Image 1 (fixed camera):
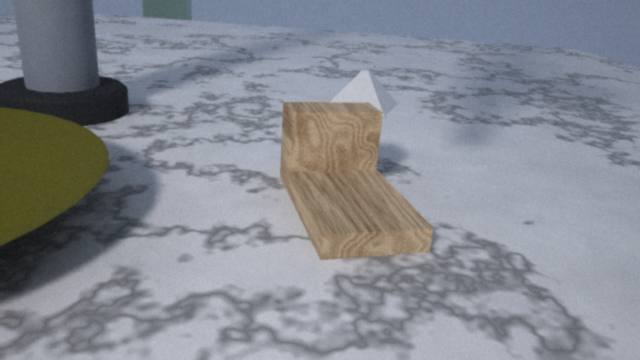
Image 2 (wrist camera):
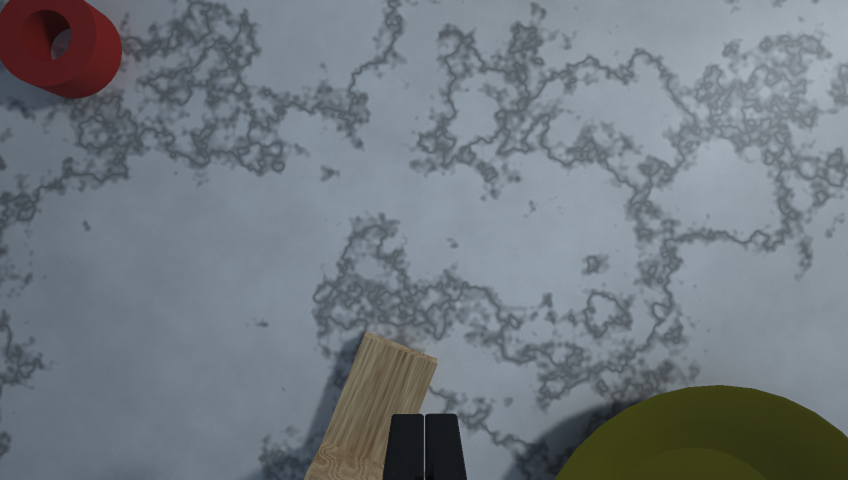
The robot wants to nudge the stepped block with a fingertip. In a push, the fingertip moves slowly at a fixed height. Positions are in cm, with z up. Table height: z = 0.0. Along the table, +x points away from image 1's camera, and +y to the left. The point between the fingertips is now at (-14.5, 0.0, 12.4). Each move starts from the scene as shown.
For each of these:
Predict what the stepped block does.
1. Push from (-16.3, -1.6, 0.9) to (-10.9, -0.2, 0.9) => It slides along with almost no turn.
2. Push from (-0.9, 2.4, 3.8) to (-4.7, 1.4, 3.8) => It slides along with almost no turn.
